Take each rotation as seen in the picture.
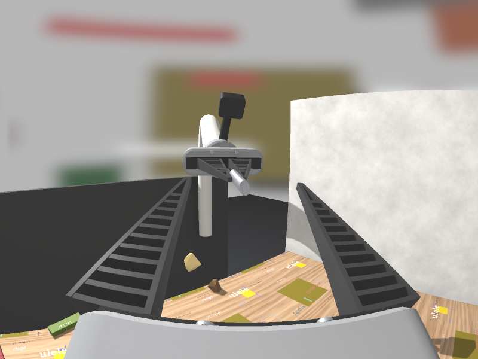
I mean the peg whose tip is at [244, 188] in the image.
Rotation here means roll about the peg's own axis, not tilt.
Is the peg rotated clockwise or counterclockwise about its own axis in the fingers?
counterclockwise

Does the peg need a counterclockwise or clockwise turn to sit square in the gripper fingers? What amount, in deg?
14° clockwise
